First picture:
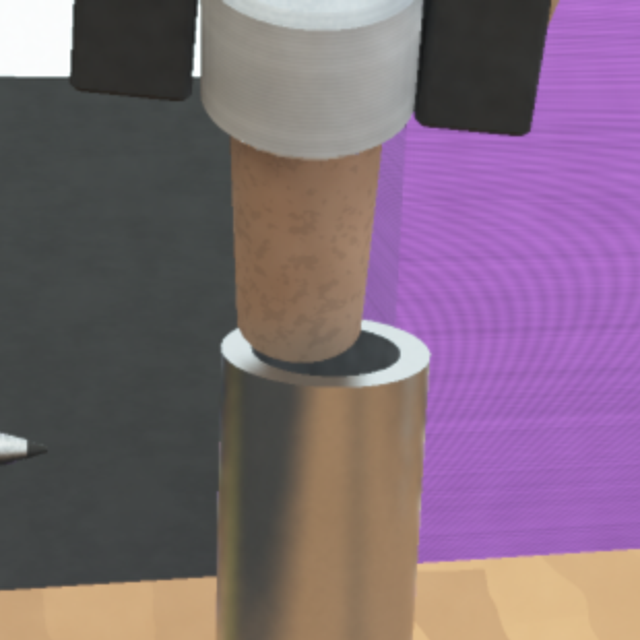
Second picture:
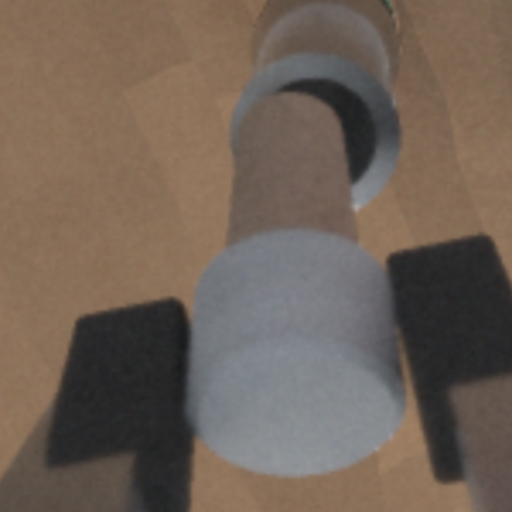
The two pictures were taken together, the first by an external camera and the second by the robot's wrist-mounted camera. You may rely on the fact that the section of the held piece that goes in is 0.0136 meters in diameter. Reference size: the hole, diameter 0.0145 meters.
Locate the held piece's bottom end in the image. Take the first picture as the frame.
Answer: x=299, y=321
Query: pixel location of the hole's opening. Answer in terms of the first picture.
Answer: x=326, y=350
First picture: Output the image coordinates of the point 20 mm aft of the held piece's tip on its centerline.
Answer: x=305, y=154
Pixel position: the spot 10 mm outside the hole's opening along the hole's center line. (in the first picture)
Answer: x=330, y=251
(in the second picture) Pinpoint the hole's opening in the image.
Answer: x=315, y=139
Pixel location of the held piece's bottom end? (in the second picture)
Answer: x=290, y=136
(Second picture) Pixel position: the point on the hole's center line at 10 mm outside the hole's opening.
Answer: x=312, y=163
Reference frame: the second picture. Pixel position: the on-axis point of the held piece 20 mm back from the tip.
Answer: x=293, y=254
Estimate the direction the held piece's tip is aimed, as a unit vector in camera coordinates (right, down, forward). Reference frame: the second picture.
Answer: [-0.08, -0.70, 0.71]
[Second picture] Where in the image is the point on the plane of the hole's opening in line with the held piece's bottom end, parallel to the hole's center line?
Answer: x=291, y=130
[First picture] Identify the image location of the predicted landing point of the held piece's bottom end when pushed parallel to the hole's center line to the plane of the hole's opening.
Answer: x=298, y=344
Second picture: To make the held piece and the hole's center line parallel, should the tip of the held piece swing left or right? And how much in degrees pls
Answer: 7.0° right
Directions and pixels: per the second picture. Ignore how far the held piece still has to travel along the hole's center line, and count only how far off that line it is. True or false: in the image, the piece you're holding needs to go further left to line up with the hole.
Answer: False
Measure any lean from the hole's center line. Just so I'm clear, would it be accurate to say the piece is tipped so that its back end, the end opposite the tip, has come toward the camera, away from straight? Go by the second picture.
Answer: No
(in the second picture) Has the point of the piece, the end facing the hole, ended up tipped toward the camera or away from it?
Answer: Toward the camera
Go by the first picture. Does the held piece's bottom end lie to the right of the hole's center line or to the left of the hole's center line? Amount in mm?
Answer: 3 mm left
